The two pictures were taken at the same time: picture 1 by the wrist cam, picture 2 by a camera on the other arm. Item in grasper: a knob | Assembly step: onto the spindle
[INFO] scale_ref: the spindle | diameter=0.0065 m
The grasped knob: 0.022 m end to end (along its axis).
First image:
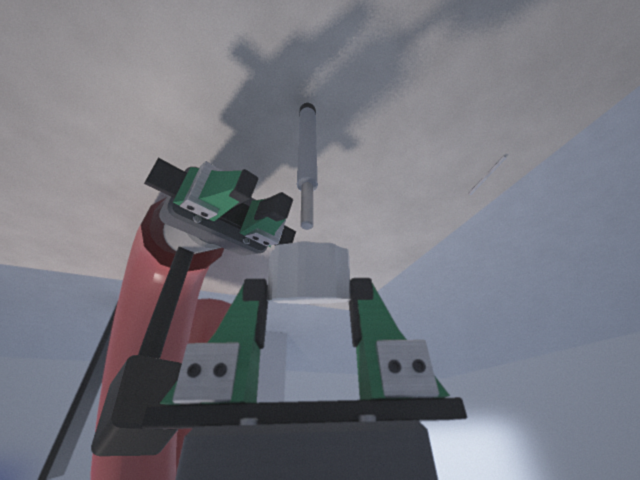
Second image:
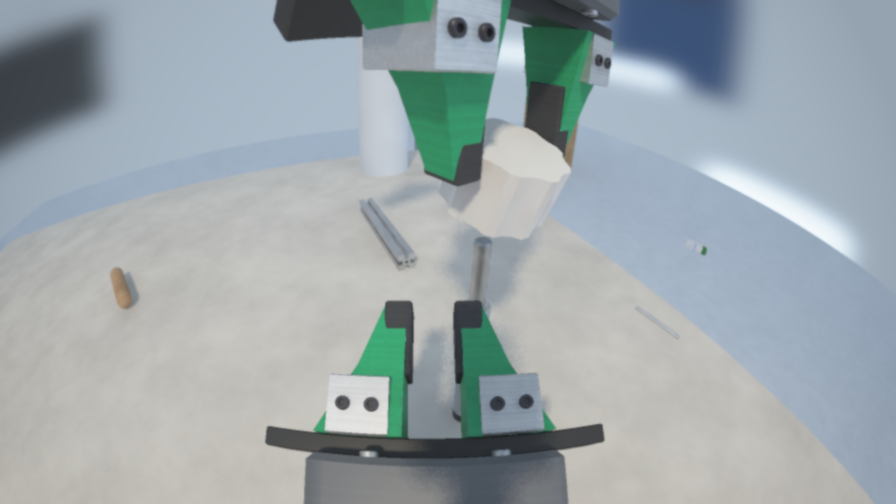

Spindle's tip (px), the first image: (307, 226)
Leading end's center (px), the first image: (309, 252)
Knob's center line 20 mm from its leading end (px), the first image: (309, 297)
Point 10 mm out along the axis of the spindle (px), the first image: (306, 243)
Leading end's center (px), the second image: (491, 201)
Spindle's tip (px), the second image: (483, 240)
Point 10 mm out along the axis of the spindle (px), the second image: (485, 214)
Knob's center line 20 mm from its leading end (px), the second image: (513, 149)
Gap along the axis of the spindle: 15 mm
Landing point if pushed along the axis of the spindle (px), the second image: (487, 240)
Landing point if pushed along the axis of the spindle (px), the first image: (309, 227)
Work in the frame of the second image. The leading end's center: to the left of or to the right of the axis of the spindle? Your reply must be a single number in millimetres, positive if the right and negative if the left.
1
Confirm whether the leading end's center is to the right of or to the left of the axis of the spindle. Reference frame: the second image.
Right
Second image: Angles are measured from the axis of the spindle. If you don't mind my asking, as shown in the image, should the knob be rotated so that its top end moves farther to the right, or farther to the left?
Its top end should move 14° farther to the left.
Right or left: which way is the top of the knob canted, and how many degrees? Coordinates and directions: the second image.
Right, 14 degrees
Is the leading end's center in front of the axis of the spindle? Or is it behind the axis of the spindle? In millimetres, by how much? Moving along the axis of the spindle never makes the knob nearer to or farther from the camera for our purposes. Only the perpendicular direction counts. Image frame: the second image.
0 mm
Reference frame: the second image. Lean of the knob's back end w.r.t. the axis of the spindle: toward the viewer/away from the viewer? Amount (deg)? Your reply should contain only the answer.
Toward, 12°
